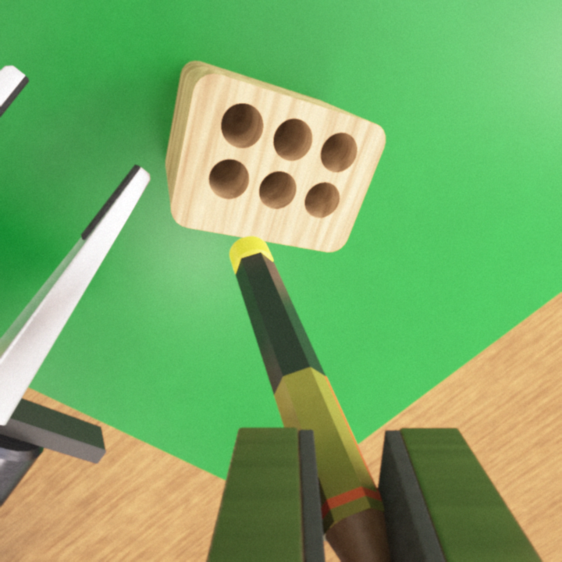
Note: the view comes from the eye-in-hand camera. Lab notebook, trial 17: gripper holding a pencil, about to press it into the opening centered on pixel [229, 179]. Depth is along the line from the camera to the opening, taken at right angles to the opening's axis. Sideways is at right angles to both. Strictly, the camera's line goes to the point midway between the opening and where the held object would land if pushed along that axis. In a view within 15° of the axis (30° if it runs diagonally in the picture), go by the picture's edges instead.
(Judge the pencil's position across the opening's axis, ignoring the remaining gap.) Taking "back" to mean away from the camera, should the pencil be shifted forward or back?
forward
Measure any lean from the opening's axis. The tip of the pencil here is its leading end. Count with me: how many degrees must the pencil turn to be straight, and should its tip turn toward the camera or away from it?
6 degrees, away from the camera.
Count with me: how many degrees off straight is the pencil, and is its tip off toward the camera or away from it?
6 degrees, toward the camera.
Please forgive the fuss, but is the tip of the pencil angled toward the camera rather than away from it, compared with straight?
Yes
